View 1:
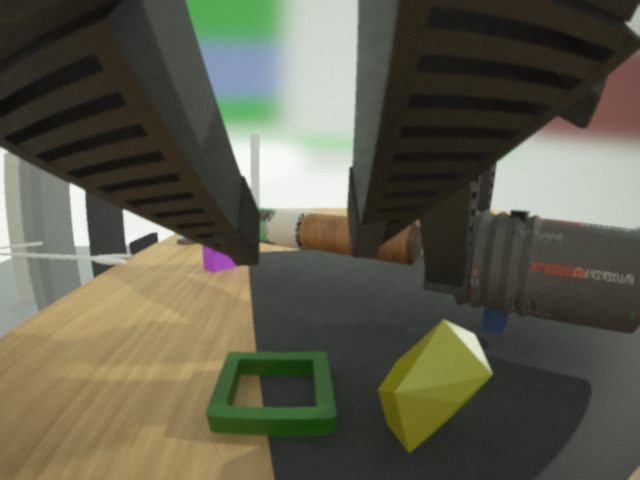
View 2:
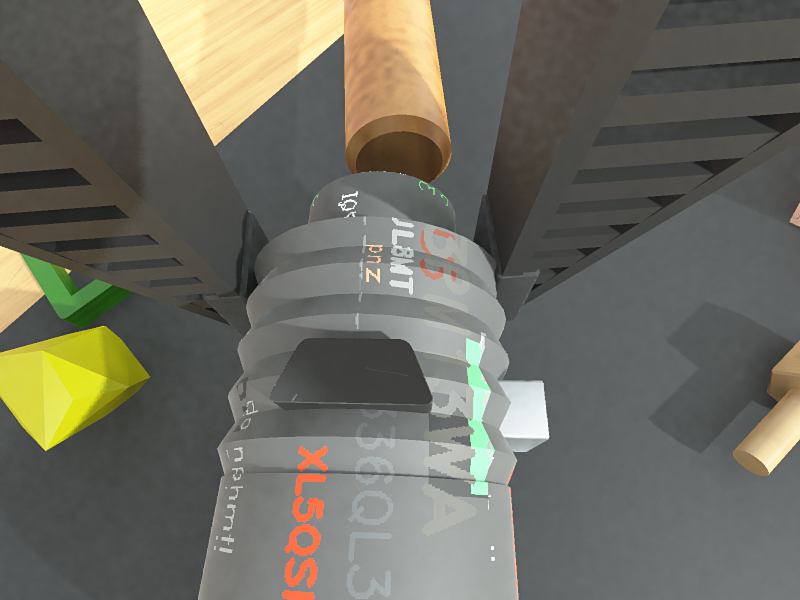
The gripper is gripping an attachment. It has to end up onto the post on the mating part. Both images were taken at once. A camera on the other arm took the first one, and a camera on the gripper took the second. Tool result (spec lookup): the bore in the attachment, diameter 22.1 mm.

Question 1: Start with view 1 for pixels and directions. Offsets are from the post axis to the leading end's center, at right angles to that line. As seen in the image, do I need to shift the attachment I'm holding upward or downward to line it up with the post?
upward
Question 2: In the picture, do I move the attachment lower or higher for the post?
Move it higher in the picture.
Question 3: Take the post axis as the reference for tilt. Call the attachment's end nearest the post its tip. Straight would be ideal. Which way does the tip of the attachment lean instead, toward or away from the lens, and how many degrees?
Away from the lens, 5°
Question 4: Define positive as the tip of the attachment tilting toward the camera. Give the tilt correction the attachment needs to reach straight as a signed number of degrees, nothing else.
5
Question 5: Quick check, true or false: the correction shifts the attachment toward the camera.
False
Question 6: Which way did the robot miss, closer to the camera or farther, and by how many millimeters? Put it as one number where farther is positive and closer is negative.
-3.5 mm
